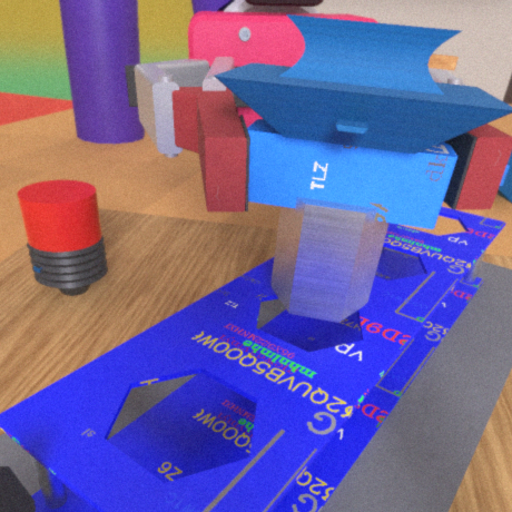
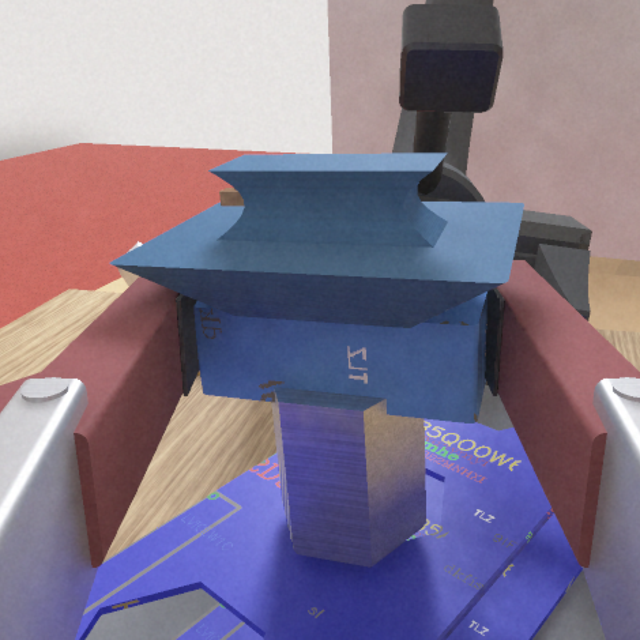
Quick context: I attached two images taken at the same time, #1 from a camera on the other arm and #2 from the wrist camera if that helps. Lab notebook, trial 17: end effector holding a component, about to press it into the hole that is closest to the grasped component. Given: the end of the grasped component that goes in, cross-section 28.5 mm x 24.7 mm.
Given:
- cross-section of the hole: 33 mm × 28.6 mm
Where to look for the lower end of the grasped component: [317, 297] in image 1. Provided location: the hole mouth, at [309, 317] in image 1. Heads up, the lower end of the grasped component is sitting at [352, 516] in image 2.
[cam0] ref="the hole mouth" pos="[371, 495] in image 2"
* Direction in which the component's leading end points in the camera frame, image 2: [0.06, 0.94, 0.34]
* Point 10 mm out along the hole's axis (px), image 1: [314, 286]
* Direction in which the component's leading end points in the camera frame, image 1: [-0.08, 0.82, 0.56]
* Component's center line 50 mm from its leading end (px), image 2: [335, 268]
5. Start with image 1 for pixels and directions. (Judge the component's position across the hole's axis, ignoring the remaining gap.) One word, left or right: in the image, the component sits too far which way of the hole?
right
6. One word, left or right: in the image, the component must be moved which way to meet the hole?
left
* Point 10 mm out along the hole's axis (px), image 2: [370, 453]
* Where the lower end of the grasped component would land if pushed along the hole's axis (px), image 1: [316, 302]
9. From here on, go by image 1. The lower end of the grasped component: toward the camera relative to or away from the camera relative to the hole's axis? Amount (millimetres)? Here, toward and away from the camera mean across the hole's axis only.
Away, 9 mm
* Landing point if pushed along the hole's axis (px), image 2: [352, 523]
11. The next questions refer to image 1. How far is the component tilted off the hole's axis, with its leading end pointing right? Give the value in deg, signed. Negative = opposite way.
-2
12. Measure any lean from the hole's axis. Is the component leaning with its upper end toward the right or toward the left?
Its upper end is leaning toward the right.
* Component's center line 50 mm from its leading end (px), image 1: [354, 113]
